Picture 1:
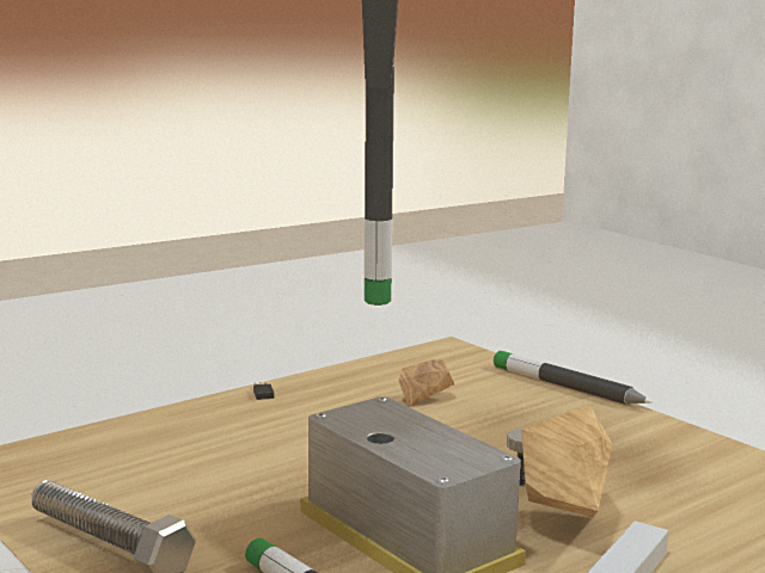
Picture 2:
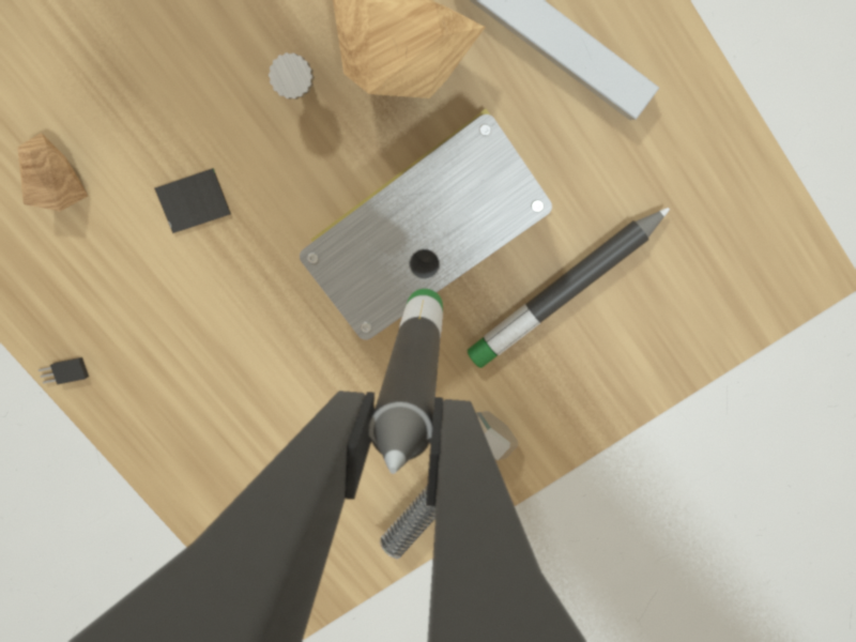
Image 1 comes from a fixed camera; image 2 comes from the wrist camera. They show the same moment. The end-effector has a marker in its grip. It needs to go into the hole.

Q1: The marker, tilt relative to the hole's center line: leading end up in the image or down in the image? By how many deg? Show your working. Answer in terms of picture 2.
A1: Leading end at [425, 305]
50 mm back along its center line: [416, 349]
If it were straight, that would be at [416, 348]
The difference has a component of 1.1 px down in the image
At about 3.54 px/mm, that's 1.1 / 3.54 = 0.3 mm
Its back end leans asin(0.3 / 50) = 0° that way
Answer: 0°

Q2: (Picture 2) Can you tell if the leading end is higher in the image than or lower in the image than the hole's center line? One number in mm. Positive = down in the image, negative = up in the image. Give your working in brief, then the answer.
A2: Leading end at [425, 305], hole at [424, 264]
Gap along the axis ≈ 67.2 mm
Pushed straight in, it lands at [432, 269]
Its miss has a component of 5.4 px down in the image
Scale that way ≈ 2.28 px/mm
Offset = 5.4 / 2.28 = 2.4 mm
Answer: 2.4

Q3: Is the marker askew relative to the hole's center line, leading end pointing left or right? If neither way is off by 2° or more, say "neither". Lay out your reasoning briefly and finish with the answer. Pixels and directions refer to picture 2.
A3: Leading end at [425, 305]
50 mm back along its center line: [416, 349]
If it were straight, that would be at [416, 348]
The difference has a component of 0.2 px right
At about 3.69 px/mm, that's 0.2 / 3.69 = 0.1 mm
Its back end leans asin(0.1 / 50) = 0° that way
Answer: neither

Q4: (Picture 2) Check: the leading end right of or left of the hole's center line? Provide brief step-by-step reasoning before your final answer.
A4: Leading end at [425, 305], hole at [424, 264]
Gap along the axis ≈ 67.2 mm
Pushed straight in, it lands at [432, 269]
Its miss has a component of 7.9 px right
Scale that way ≈ 2.31 px/mm
Offset = 7.9 / 2.31 = 3.4 mm
Answer: Right

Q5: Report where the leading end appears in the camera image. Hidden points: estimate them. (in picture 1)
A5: [377, 302]

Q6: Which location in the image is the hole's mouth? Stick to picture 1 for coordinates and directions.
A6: [380, 438]

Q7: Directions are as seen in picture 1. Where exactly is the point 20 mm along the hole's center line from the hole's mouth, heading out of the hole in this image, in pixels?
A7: [381, 398]

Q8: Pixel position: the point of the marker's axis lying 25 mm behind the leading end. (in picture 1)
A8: [378, 248]

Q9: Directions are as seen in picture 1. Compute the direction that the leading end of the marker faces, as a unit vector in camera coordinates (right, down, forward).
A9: [-0.01, 0.97, 0.26]

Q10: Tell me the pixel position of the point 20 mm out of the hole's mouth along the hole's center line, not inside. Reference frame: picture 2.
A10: [422, 272]

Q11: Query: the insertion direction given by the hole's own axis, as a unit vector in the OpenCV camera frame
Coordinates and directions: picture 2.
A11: [0.04, -0.25, 0.97]

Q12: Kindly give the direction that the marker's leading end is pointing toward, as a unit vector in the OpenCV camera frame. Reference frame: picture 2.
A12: [0.04, -0.26, 0.97]

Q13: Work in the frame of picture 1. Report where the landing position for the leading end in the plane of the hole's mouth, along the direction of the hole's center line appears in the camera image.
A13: [375, 440]

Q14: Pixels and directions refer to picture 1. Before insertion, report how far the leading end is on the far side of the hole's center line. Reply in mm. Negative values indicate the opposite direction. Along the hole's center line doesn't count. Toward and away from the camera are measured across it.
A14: -3.5
